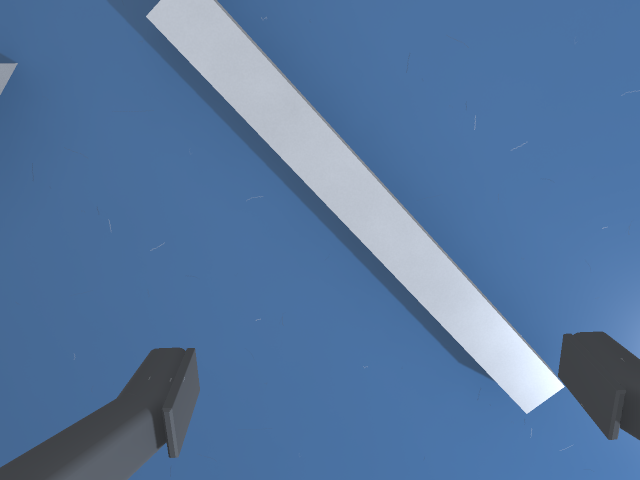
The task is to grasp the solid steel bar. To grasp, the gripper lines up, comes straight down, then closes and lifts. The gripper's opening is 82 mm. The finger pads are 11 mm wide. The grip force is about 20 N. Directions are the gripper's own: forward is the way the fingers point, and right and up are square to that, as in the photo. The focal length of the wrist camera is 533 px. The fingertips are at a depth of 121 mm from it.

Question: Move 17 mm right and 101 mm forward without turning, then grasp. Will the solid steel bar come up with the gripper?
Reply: No

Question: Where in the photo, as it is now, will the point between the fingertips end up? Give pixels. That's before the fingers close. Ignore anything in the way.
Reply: [389, 226]

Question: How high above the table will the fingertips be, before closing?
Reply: 21 mm

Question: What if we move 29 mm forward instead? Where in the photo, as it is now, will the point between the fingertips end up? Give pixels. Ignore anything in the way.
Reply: [366, 305]

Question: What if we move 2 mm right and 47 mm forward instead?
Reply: [365, 279]

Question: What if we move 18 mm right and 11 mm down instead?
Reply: [455, 399]

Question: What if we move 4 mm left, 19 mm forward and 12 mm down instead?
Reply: [356, 361]

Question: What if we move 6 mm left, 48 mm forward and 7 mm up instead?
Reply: [338, 257]

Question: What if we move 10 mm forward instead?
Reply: [374, 339]

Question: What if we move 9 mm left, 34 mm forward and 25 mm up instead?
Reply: [329, 215]
